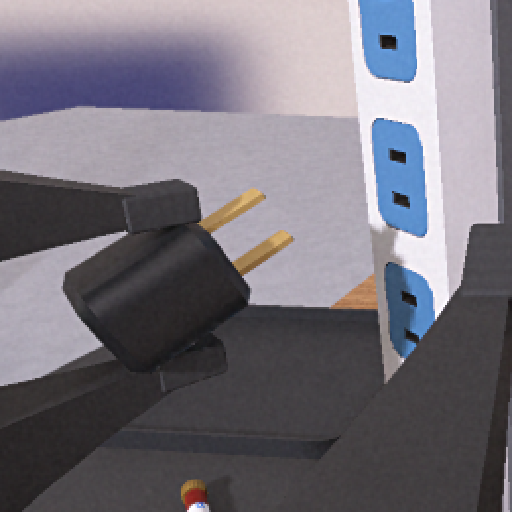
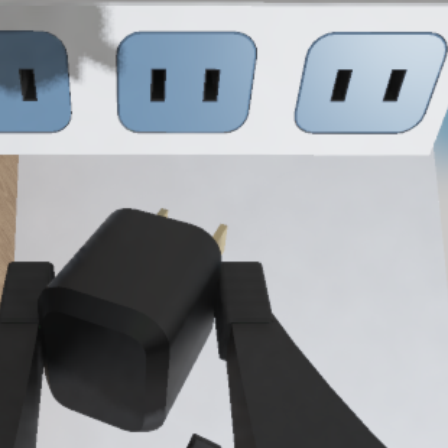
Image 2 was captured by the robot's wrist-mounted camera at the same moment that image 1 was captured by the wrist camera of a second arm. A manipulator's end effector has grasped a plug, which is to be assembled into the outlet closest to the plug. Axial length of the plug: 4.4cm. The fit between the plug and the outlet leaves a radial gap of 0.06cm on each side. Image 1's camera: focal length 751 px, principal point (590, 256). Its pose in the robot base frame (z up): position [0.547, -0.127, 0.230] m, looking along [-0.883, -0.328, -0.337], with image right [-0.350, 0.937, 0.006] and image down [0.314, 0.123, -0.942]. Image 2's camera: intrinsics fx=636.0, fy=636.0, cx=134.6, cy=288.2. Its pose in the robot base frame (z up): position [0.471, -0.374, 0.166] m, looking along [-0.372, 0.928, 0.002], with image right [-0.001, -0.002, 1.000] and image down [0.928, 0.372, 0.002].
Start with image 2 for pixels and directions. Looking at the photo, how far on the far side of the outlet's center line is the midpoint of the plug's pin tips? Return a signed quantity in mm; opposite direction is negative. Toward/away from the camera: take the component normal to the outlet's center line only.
9.9

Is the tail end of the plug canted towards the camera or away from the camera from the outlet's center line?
Towards

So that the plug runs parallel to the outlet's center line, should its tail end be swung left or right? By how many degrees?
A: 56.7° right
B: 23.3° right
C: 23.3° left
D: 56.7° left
B

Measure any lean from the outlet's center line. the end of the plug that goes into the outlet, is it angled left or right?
right

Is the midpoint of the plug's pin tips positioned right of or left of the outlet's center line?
Left

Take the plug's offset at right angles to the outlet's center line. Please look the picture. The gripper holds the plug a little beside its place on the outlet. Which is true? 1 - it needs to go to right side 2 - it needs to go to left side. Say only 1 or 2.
1
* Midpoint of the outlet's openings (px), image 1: (399, 178)
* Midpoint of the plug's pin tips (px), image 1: (274, 214)
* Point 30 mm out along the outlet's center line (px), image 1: (298, 198)
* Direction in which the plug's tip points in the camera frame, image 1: [0.69, -0.59, 0.43]
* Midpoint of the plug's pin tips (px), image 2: (193, 228)
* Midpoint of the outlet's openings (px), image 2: (184, 85)
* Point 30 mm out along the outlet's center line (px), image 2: (192, 156)
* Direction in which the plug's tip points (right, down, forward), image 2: [0.41, -0.58, 0.70]
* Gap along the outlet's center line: 41.0 mm
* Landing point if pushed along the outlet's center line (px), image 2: (182, 122)
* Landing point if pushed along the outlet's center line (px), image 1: (419, 183)
